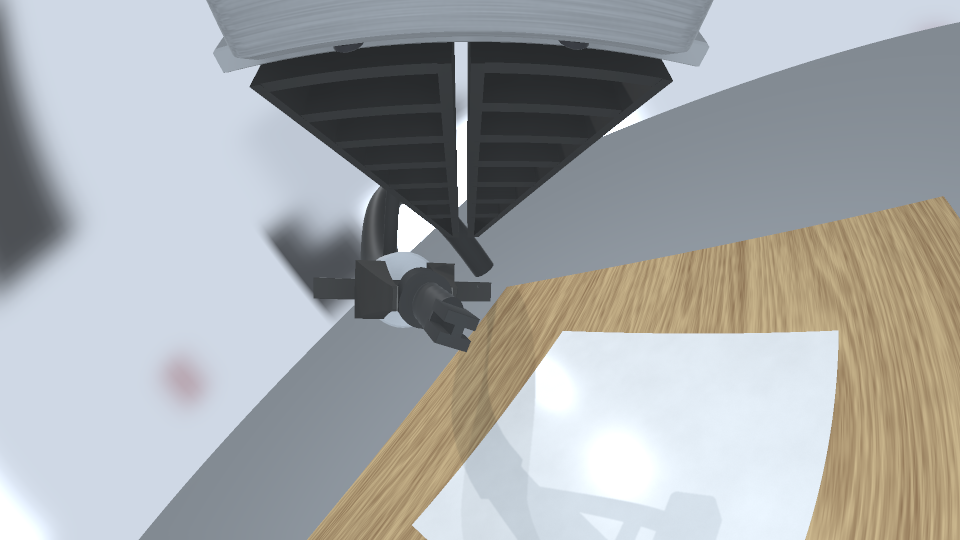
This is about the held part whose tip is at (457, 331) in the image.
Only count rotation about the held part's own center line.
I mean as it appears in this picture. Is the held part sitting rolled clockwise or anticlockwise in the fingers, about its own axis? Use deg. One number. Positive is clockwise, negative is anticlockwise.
19
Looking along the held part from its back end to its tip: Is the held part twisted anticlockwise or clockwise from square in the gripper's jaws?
Anticlockwise
